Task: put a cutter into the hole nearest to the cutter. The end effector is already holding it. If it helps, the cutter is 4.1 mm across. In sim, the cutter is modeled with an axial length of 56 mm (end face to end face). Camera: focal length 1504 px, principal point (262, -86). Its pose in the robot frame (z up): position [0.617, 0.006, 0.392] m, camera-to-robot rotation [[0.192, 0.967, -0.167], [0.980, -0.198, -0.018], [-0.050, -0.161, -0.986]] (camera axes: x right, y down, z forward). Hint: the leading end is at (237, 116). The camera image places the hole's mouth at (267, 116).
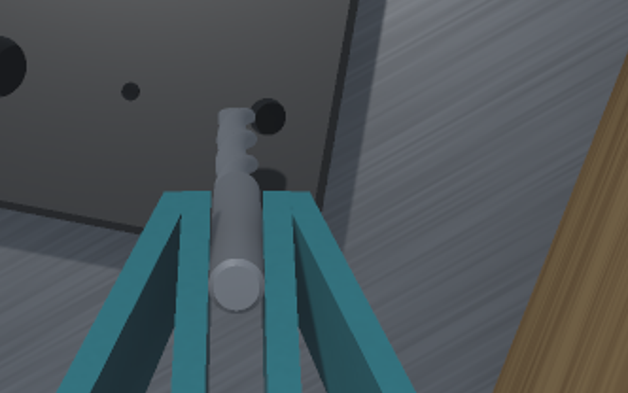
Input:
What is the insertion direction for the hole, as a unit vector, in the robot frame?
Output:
[0.00, 0.00, -1.00]

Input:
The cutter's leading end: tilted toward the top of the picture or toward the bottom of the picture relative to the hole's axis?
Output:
up

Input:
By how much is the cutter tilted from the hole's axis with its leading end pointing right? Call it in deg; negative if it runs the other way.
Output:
-4

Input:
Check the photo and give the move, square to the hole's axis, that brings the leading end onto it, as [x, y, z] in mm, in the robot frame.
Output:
[0.1, 2.6, 0.0]

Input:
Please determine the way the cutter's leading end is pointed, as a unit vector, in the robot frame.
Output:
[-0.25, -0.02, -0.97]

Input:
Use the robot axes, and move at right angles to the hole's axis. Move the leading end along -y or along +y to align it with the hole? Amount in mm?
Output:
+y, 2.6 mm
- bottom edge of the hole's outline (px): (267, 135)
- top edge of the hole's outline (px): (267, 98)
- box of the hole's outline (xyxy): [248, 98, 285, 135]
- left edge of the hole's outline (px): (248, 116)
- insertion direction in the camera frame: [0.05, 0.16, 0.99]

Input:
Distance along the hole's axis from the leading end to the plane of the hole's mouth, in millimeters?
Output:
Can't tell exactly from nearly end-on: probably 11 to 30 mm. A side view would help.
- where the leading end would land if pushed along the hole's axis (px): (245, 119)
